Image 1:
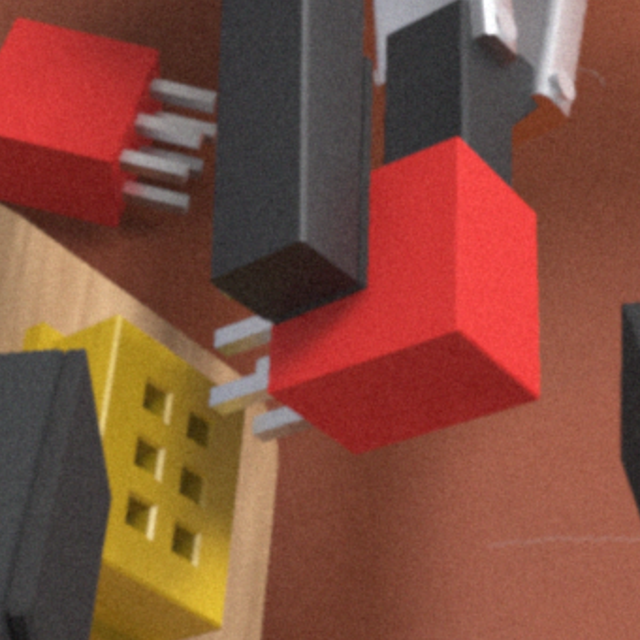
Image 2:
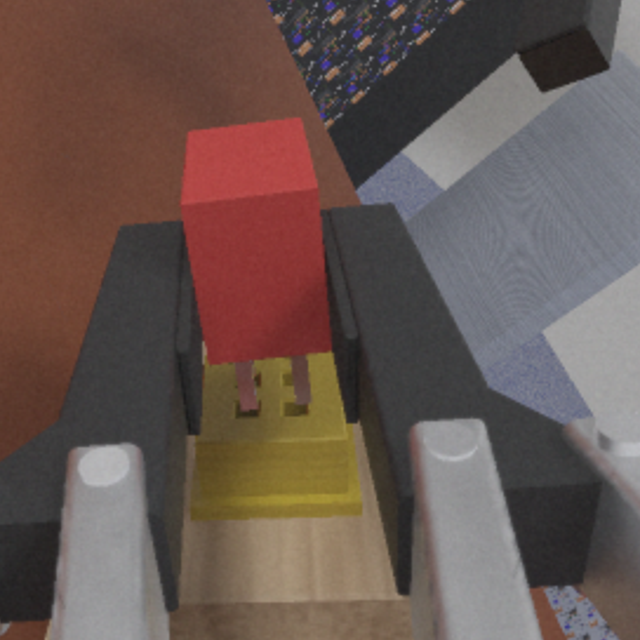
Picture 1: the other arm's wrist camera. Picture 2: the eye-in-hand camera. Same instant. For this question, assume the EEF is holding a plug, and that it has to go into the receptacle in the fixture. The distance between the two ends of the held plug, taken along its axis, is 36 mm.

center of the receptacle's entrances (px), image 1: [171, 470]
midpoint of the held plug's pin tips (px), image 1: [242, 358]
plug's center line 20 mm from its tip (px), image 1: [379, 310]
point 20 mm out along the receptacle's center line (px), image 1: [299, 425]
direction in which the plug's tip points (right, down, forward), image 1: [-0.80, 0.25, 0.54]
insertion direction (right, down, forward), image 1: [-0.78, 0.26, 0.57]
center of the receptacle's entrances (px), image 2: [270, 378]
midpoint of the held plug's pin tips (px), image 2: [273, 369]
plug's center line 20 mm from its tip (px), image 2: [259, 258]
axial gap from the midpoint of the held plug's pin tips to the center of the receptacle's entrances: 11 mm
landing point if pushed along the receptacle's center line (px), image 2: [277, 422]
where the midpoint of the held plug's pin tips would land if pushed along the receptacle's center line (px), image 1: [176, 383]
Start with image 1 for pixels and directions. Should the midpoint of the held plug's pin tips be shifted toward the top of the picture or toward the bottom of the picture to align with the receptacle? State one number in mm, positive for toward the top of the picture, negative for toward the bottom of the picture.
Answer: -10
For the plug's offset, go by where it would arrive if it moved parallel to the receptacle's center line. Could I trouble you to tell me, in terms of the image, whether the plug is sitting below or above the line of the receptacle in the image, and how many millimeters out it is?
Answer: Above, 10 mm
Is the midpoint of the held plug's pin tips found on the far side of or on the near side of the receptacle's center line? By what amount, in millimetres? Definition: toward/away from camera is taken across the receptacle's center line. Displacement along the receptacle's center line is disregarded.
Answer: 7 mm to the far side
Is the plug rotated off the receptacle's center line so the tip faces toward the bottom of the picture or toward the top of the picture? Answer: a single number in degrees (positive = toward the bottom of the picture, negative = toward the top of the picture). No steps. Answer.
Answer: -2
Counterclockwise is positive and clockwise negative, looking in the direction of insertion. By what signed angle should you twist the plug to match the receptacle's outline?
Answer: -3°
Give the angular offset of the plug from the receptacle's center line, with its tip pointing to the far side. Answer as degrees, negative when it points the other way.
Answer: -2
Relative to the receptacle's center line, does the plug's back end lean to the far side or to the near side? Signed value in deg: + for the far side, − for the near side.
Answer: 2
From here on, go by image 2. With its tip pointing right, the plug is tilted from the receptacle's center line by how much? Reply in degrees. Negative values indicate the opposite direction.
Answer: 2
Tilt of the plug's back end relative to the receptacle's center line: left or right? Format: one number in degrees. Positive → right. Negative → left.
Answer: -2
